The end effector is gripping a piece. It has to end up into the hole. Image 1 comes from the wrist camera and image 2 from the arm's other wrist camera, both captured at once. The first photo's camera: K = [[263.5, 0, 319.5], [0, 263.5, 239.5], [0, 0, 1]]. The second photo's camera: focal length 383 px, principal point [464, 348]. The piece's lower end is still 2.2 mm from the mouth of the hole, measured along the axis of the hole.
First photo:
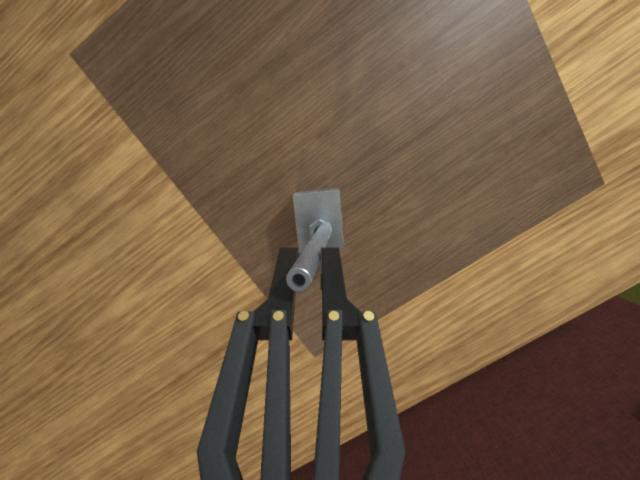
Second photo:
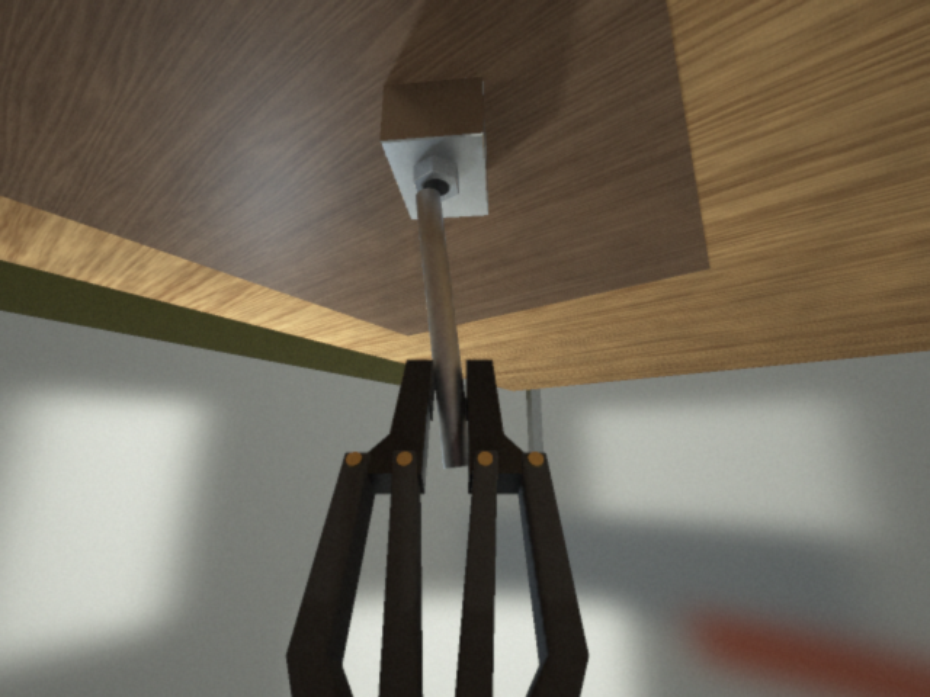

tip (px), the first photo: [325, 229]
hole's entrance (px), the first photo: [320, 232]
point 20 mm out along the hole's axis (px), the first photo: [320, 237]
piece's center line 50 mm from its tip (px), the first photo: [318, 243]
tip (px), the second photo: [427, 196]
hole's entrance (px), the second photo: [436, 187]
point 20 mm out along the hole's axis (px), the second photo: [435, 227]
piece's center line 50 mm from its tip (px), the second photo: [439, 300]
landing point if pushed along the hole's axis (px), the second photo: [428, 192]
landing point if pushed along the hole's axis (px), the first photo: [325, 228]
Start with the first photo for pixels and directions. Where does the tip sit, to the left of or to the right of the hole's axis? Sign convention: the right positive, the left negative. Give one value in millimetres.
4.1
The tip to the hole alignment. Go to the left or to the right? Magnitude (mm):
left, 4.1 mm
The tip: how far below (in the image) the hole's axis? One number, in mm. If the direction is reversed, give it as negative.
-3.1
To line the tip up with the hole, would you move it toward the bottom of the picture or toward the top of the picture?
down
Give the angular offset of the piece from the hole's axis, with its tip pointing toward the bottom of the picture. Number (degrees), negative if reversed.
0
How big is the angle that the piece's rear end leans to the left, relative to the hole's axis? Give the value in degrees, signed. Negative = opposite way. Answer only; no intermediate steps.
7
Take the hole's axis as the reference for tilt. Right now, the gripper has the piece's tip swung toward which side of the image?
Right
